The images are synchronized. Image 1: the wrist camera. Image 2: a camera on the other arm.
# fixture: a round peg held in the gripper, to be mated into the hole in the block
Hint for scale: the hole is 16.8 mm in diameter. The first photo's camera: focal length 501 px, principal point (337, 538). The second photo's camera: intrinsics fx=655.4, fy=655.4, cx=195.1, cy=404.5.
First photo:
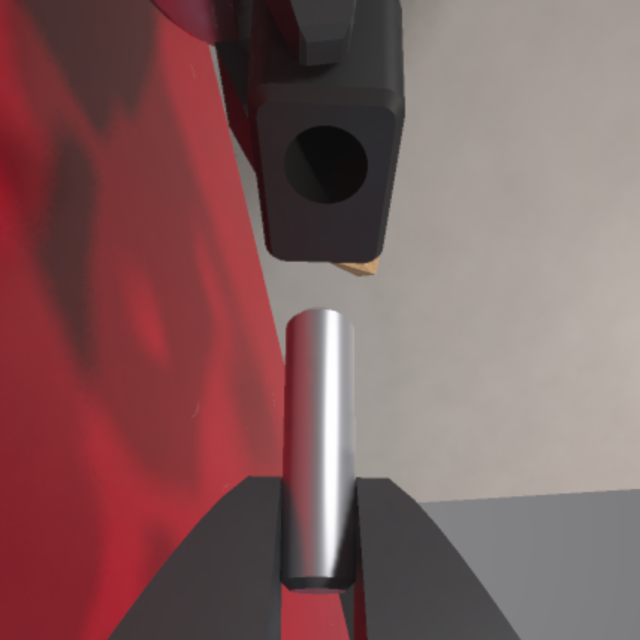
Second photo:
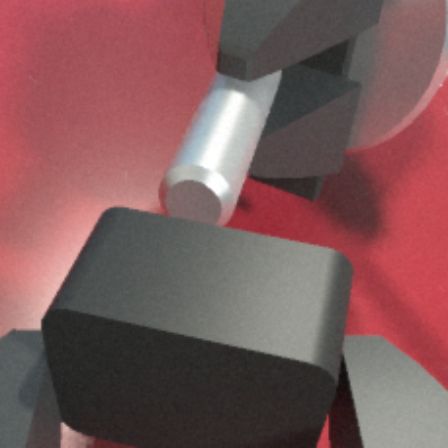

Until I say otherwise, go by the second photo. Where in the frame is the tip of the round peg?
(193, 206)
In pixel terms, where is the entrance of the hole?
(258, 299)
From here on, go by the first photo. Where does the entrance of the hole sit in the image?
(325, 167)
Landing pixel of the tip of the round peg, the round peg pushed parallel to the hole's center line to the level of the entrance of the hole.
(320, 235)
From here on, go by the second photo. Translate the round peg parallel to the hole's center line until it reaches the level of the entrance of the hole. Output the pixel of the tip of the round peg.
(161, 282)
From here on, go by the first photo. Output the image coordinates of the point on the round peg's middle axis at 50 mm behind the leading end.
(318, 543)
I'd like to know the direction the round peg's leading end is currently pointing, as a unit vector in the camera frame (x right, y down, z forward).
[0.00, -0.98, 0.20]
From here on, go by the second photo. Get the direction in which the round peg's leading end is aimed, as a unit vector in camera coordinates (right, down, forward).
[-0.24, 0.76, -0.61]
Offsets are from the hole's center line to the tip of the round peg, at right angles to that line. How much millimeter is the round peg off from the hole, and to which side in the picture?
16.6 mm to the left
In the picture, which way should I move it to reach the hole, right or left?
right
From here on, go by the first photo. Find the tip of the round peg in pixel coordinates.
(320, 323)
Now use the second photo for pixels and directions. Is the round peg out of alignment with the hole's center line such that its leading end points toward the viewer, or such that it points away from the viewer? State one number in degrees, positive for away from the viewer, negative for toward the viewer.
0.0
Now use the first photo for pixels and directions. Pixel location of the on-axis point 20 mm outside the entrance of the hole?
(325, 254)
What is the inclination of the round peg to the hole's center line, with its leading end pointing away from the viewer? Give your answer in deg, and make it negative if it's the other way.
0.0
